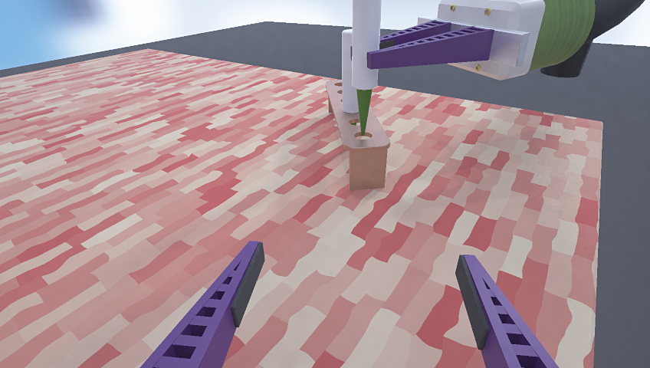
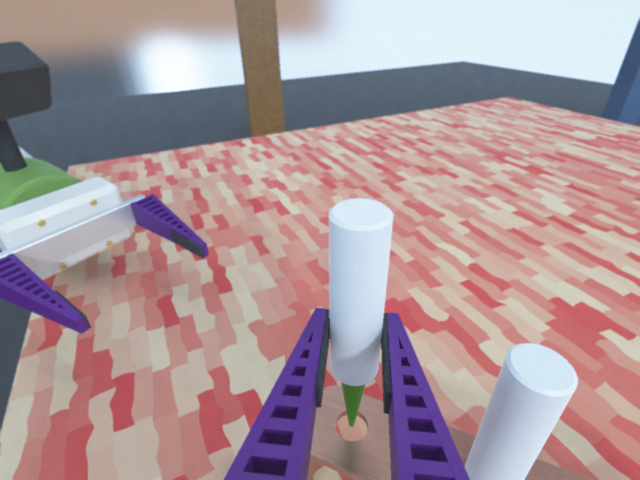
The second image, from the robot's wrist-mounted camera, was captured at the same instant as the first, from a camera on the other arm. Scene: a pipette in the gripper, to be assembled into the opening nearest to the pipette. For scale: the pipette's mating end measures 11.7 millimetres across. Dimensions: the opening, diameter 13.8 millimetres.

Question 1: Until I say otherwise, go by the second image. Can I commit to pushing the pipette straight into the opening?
Yes. It's lined up and straight, so guide it straight in.
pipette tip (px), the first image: x=362, y=135
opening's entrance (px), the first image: x=363, y=135
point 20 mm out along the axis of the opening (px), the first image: x=364, y=110
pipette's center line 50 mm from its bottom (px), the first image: x=365, y=67
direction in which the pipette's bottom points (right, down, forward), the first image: [0.03, 0.84, 0.54]
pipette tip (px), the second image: x=351, y=424
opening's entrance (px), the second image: x=351, y=425
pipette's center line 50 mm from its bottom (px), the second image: x=355, y=343
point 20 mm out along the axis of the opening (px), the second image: x=353, y=396
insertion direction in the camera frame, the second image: [0.02, 0.84, 0.54]
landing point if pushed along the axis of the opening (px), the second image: x=351, y=424
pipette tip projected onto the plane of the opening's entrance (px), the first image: x=362, y=135
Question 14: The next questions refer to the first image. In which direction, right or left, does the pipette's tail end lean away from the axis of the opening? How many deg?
0 deg
